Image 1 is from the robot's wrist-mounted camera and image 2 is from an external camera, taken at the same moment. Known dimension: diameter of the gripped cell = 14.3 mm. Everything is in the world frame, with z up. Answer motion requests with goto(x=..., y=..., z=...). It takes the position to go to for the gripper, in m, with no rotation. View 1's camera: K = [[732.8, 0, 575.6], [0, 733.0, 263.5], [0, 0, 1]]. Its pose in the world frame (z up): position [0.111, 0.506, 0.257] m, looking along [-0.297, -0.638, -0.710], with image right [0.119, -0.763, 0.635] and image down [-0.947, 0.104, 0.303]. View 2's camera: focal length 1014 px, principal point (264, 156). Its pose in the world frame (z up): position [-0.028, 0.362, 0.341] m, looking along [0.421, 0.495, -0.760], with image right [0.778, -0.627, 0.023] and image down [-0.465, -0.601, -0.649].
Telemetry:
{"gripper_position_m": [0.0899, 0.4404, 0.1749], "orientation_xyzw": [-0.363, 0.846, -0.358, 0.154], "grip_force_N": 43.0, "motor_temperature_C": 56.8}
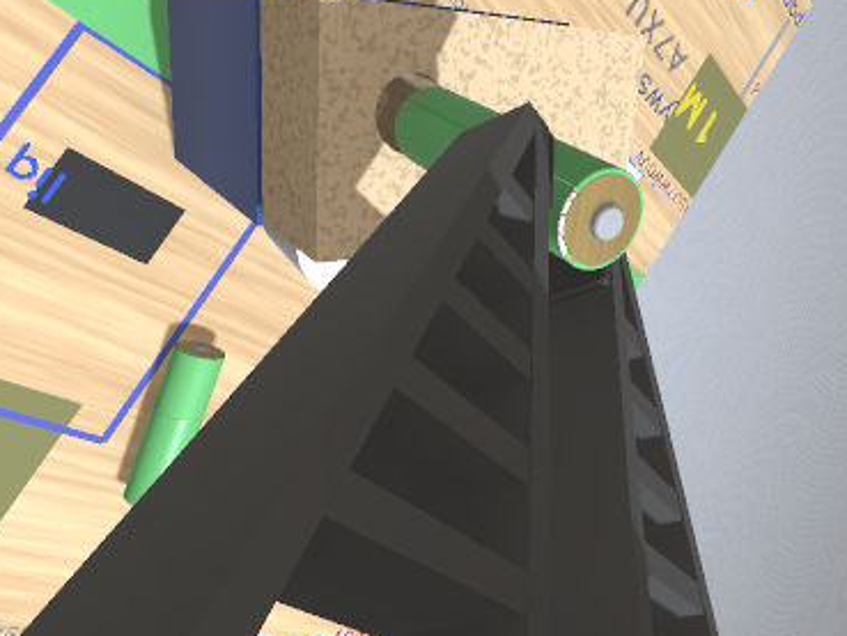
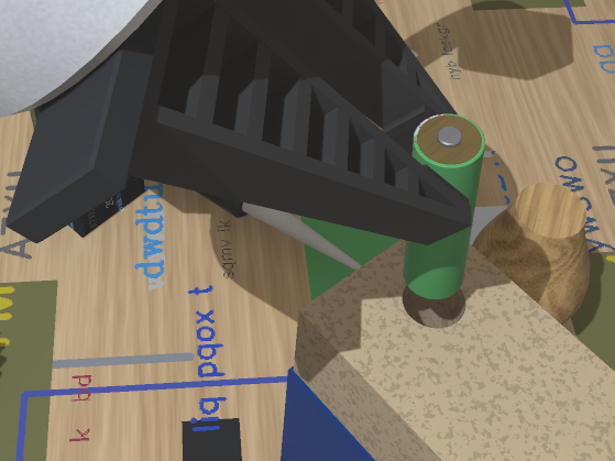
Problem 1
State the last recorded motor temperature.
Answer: 56.8 C
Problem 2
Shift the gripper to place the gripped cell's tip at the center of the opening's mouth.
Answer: goto(x=0.0905, y=0.4387, z=0.1650)
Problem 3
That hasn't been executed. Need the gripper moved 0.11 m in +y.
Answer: goto(x=0.0899, y=0.5504, z=0.1749)
